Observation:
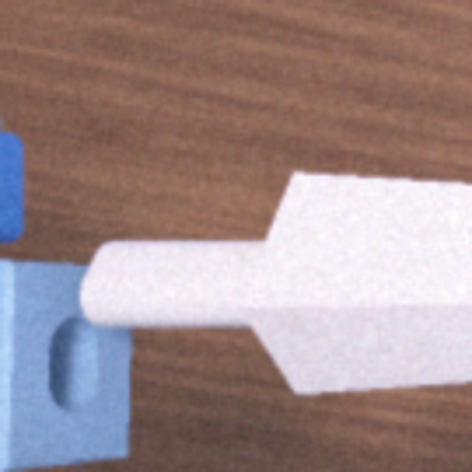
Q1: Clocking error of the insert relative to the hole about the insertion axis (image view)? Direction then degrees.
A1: CW 37 deg

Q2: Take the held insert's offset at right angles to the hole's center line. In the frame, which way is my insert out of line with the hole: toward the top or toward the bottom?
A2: top

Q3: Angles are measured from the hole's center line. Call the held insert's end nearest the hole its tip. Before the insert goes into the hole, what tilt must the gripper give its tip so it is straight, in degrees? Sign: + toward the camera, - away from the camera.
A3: -7°
